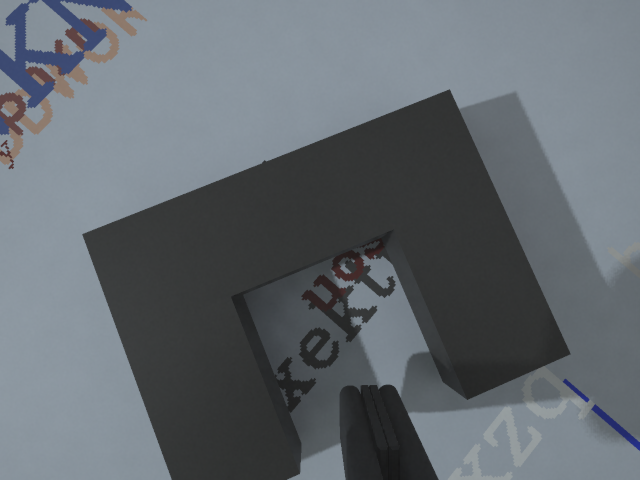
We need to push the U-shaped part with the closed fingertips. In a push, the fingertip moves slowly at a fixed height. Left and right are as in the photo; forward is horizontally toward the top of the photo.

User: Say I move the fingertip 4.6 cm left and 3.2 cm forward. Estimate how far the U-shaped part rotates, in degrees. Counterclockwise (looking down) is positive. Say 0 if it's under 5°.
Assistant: -24

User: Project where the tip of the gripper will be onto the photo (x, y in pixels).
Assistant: [199, 292]
